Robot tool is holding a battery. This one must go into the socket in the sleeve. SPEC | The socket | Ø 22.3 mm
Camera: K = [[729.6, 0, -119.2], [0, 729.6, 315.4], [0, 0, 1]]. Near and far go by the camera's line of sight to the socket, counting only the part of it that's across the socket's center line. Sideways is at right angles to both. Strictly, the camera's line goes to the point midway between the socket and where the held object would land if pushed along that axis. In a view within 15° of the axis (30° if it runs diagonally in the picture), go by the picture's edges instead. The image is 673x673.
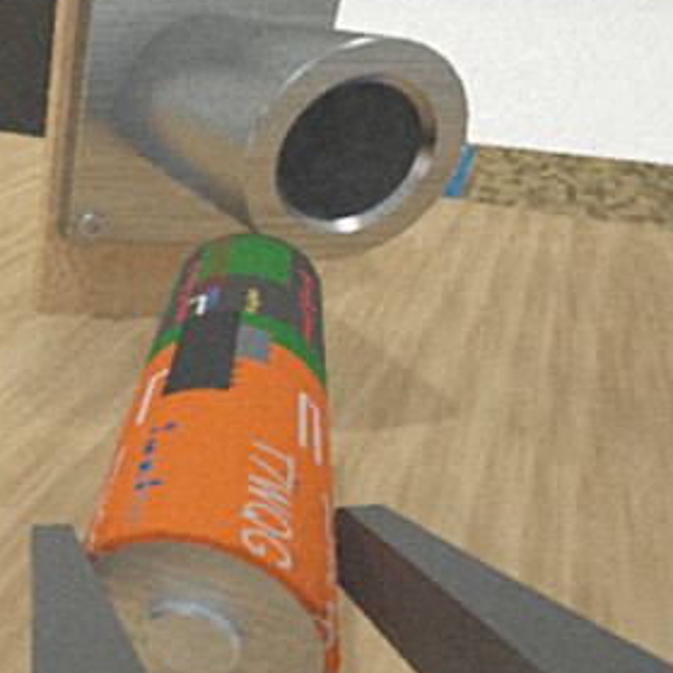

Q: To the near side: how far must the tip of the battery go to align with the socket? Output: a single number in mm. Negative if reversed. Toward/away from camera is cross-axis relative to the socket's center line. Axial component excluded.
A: -6
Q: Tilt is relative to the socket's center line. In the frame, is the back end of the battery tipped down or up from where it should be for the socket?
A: down
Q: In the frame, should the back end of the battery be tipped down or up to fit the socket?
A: up
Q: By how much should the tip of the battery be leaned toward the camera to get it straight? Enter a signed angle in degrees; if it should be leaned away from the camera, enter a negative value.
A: 25°
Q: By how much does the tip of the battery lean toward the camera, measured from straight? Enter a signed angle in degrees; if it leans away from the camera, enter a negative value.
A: -25°
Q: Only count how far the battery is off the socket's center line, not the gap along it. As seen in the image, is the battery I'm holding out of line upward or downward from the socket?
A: downward
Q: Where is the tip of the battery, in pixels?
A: [245, 294]
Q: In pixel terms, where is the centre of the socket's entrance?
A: [355, 156]
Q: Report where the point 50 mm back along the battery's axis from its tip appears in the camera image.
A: [214, 487]
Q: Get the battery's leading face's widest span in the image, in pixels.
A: 148 px
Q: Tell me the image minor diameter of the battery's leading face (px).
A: 121 px
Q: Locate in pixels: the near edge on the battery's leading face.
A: [191, 252]
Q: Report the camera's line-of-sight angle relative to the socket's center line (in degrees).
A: 37°
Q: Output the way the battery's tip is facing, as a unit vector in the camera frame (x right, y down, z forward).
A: [0.45, -0.43, 0.78]
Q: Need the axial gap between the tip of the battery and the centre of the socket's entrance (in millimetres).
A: 8 mm
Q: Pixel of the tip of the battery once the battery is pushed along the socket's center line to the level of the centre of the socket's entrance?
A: [222, 275]
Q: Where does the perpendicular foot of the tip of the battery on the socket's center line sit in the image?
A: [388, 169]
